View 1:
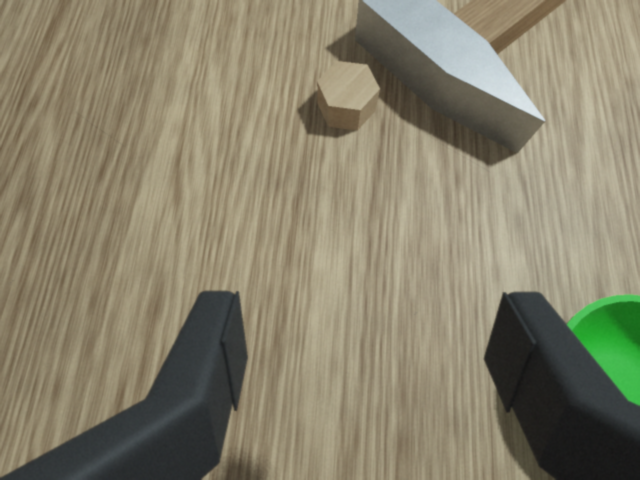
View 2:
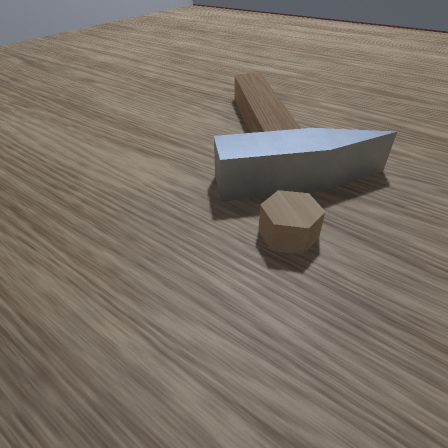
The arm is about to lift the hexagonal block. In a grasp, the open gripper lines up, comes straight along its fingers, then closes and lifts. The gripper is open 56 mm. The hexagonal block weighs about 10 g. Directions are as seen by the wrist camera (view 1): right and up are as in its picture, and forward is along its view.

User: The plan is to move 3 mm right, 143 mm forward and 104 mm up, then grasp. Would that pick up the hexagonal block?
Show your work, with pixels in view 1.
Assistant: Open fingertips: (295, 92) and (392, 92)
Their height above the table: 16 mm
Way in: clear.
The fingers overlap it by 14 mm from their tips.
Width at the pads: 34 mm
Once gripped, the pads press on it about 15° from head-on.
Weight: about 10 g
Center of mass: (347, 96)
The pads can hold that.
Answer: Yes.
